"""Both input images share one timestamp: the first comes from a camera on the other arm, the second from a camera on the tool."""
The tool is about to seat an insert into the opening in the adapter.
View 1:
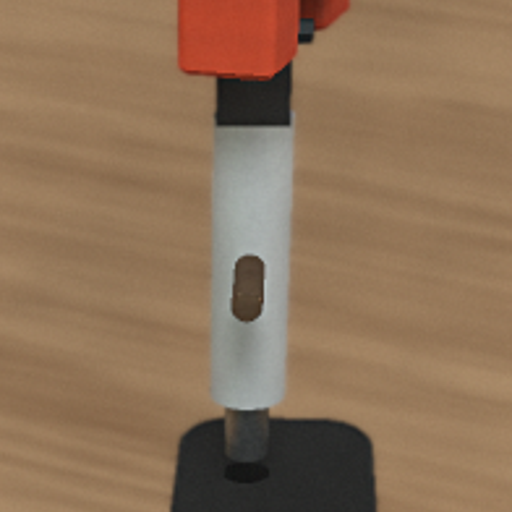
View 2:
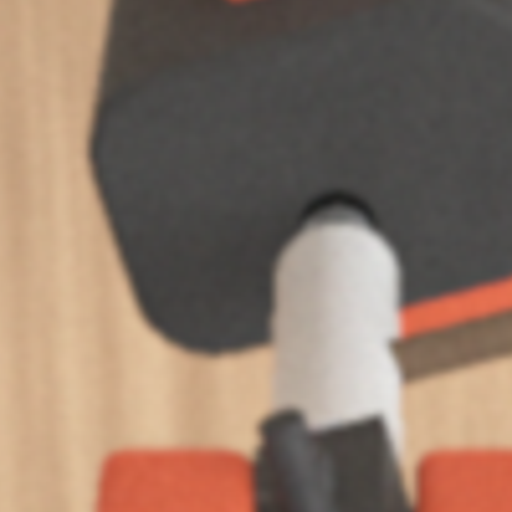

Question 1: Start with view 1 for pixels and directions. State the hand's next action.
It's lined up and straight, so push it straight in.
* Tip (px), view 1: (245, 453)
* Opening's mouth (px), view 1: (245, 472)
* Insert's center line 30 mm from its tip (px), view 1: (253, 123)
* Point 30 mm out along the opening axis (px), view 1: (253, 147)
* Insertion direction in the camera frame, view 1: [0.04, 0.84, 0.55]
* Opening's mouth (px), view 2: (337, 225)
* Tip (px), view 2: (337, 239)
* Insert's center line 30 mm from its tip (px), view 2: (335, 473)
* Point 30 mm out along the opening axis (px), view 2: (335, 456)
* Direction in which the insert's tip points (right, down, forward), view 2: [0.10, -0.52, 0.85]
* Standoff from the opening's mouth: 2 mm
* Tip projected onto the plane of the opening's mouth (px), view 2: (337, 225)
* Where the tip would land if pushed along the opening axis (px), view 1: (245, 472)
